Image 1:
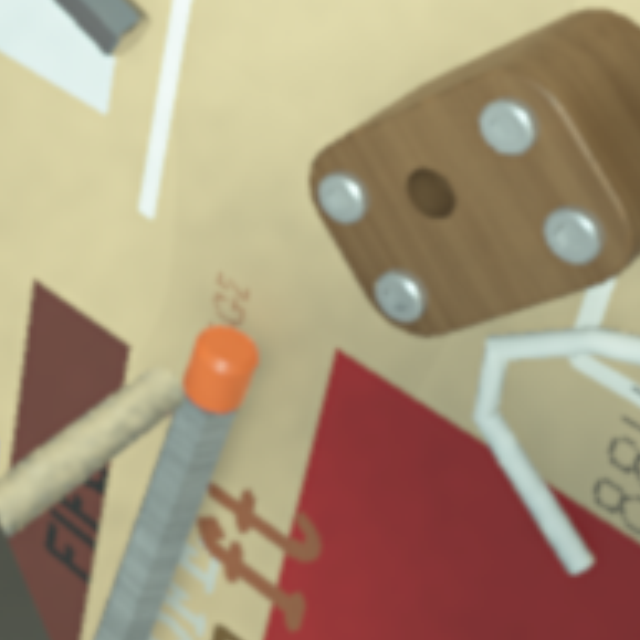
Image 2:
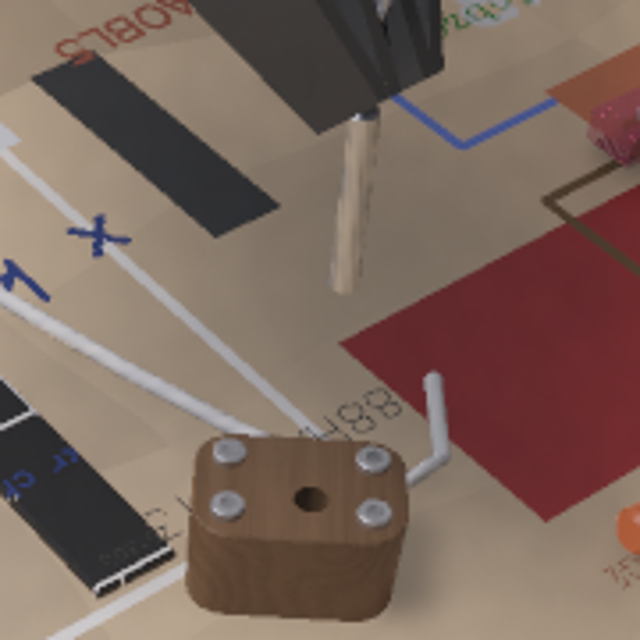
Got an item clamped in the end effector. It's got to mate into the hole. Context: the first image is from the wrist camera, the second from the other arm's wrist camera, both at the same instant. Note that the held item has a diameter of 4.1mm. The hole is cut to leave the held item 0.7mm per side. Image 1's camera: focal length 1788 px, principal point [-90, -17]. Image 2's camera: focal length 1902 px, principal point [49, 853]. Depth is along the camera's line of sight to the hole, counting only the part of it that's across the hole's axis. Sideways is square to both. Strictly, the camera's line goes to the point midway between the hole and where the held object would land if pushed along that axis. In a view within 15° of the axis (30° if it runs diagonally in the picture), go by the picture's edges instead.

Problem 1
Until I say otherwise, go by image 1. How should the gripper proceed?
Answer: It's lined up and straight, so guide it straight in.
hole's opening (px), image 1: [430, 193]
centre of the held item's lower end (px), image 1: [167, 386]
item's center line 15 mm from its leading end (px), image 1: [52, 471]
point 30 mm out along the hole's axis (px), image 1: [248, 324]
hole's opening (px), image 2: [311, 499]
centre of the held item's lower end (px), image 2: [343, 285]
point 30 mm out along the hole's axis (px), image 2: [335, 352]
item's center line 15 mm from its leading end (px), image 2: [354, 194]
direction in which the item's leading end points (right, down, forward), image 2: [0.03, 0.55, 0.83]
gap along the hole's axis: 41.9 mm
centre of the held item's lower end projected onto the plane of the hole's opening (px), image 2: [309, 498]
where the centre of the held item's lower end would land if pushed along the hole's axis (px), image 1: [434, 194]
